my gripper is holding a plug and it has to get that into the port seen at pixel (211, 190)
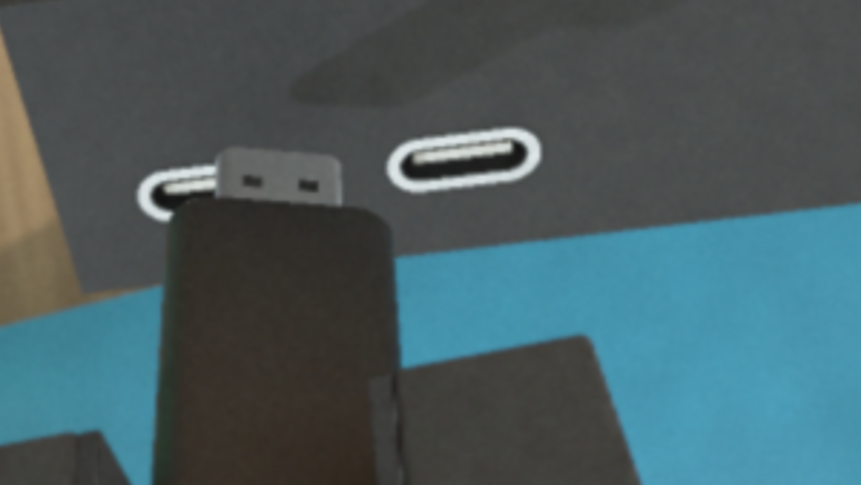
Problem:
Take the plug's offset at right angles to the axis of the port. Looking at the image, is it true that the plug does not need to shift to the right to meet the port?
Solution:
Yes

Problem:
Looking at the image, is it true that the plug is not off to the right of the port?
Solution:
No

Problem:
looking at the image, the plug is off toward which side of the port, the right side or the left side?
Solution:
the right side

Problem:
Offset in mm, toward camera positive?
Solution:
5 mm

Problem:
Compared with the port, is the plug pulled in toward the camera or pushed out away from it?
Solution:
Pulled in

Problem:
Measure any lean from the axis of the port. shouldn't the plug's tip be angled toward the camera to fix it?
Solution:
no

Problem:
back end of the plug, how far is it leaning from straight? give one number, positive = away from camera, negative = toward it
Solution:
+2.5°

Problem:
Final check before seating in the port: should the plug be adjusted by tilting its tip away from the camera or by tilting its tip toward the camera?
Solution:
It should be adjusted by tilting its tip 2.5° away from the camera.

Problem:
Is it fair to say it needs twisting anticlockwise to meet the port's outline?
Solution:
Yes

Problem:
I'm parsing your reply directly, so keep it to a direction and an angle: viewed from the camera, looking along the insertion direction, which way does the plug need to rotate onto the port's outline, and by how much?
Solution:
counterclockwise 14.0°

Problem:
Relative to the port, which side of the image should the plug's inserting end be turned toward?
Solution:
Left

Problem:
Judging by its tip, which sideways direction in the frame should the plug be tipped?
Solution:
Left

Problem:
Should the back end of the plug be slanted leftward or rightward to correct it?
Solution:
It should be slanted rightward.
